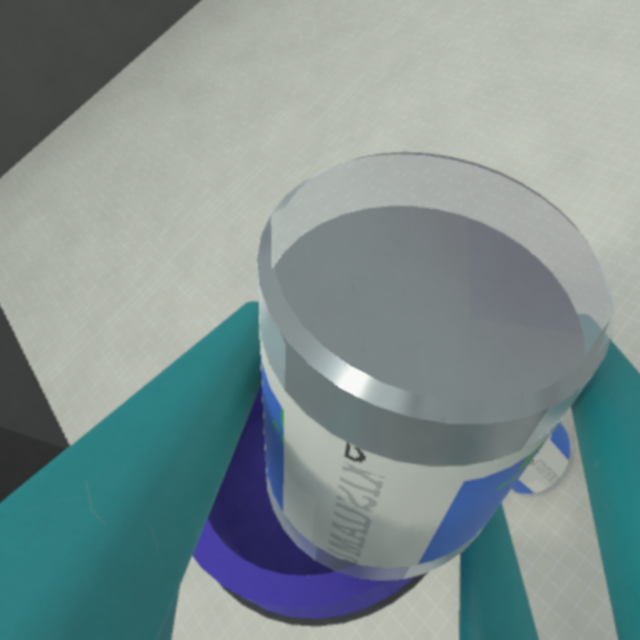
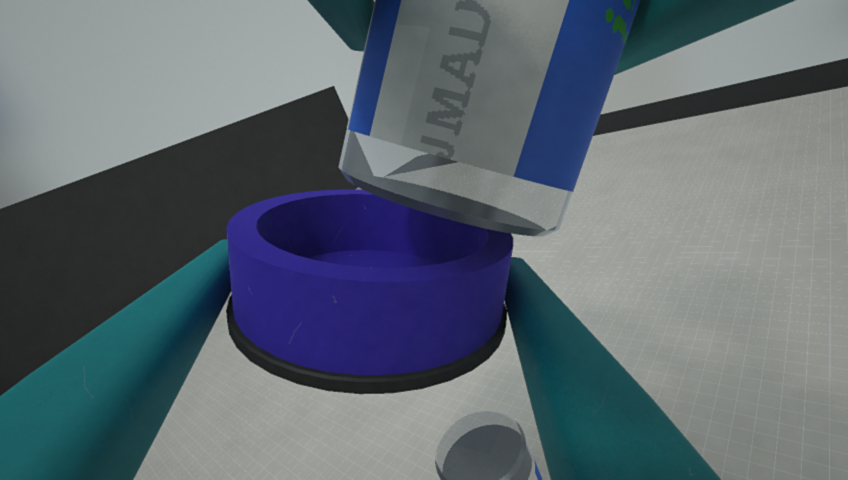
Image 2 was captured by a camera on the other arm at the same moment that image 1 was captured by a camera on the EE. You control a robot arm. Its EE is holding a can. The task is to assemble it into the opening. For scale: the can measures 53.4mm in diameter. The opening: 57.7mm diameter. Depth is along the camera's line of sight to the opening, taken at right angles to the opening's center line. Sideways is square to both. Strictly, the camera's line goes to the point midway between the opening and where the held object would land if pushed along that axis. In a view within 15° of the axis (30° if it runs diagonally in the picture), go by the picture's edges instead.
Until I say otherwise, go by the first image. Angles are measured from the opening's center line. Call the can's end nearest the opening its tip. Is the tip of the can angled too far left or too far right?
Too far left

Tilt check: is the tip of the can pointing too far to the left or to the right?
left

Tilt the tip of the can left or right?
Right

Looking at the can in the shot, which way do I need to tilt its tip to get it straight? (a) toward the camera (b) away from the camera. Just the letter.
b

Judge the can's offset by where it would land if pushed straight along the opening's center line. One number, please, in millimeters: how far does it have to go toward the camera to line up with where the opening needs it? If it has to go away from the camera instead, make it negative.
-11.7 mm

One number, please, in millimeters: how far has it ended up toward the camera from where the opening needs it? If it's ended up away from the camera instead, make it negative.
+11.7 mm

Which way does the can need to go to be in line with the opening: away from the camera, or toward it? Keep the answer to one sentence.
It needs to go away from the camera.

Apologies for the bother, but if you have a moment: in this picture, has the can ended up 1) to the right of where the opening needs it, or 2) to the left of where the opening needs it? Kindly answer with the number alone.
1

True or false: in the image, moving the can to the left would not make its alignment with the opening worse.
True
